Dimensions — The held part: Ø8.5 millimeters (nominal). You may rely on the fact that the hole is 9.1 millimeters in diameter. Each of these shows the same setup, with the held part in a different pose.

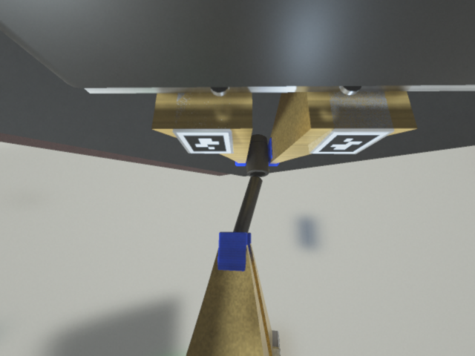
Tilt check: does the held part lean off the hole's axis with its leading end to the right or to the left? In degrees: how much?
right, 16°

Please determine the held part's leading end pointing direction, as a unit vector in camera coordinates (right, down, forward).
[0.31, -0.86, 0.40]

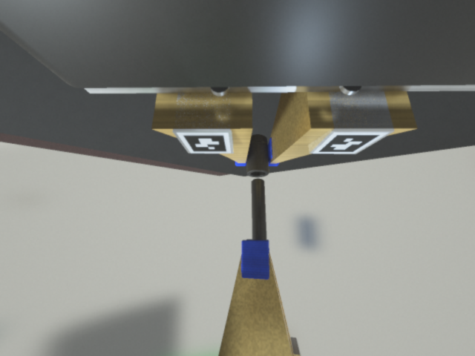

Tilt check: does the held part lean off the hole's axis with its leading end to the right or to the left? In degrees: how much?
0°

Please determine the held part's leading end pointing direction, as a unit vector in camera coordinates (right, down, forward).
[0.02, -0.95, 0.33]

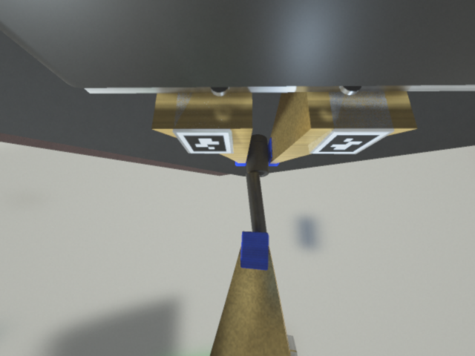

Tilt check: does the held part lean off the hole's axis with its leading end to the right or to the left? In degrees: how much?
left, 6°

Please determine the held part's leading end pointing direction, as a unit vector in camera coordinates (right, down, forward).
[-0.10, -0.97, 0.22]

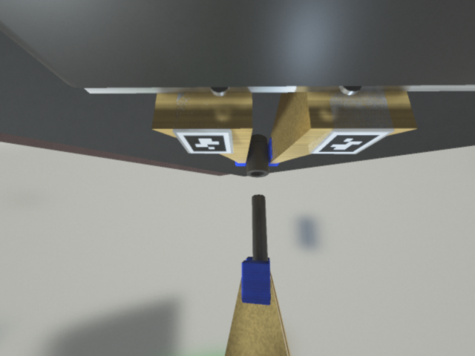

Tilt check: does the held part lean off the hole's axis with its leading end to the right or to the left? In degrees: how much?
0°

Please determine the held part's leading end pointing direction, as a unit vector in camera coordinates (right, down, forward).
[0.02, -0.95, 0.33]
